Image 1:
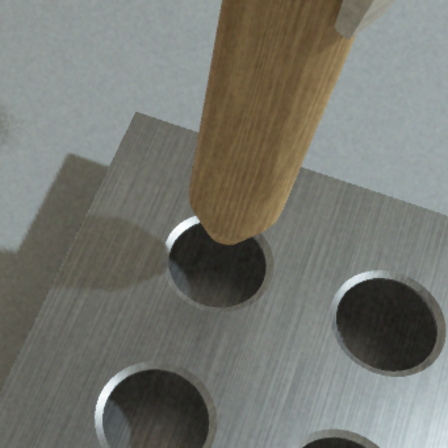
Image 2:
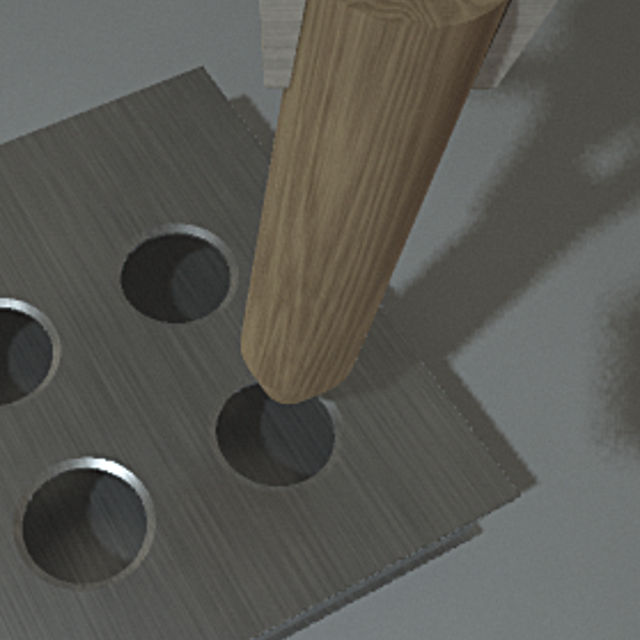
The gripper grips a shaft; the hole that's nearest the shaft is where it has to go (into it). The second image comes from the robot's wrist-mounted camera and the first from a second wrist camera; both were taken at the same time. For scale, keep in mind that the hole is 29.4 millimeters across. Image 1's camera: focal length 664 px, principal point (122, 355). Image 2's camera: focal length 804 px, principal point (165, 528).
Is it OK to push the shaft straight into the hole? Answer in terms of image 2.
Yes. It's lined up and straight, so push it straight in.
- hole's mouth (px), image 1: (218, 261)
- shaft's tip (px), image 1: (227, 226)
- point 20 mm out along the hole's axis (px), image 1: (229, 225)
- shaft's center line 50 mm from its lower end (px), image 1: (267, 90)
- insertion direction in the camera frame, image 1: [-0.01, 0.35, 0.94]
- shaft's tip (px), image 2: (288, 381)
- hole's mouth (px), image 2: (276, 429)
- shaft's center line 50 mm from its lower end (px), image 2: (335, 220)
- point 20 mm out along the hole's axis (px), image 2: (288, 387)
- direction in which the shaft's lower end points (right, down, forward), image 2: [-0.01, 0.35, 0.94]
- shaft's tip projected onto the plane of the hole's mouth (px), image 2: (275, 426)
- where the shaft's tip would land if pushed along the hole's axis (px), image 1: (215, 263)
